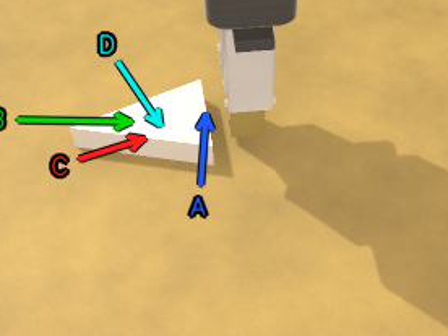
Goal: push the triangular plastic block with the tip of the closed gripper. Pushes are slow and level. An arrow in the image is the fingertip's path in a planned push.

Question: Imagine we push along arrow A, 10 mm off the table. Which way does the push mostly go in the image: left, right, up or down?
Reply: up

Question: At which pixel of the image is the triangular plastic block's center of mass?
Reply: [162, 126]

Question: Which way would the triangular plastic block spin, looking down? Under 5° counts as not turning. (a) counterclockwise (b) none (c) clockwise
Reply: a
